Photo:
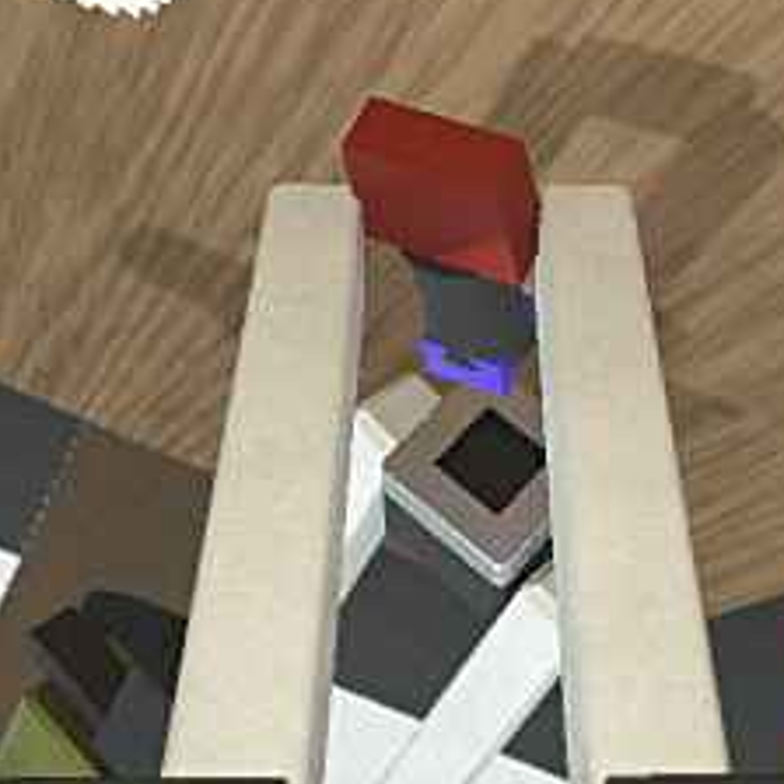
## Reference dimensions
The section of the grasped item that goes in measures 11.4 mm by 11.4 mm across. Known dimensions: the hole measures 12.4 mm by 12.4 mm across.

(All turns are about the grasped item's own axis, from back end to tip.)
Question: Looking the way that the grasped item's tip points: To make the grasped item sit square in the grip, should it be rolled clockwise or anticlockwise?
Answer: anticlockwise
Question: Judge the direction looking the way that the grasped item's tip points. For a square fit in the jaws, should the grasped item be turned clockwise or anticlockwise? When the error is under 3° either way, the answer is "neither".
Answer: anticlockwise
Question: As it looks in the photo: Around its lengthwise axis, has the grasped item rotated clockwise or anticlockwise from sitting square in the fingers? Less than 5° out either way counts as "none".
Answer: clockwise
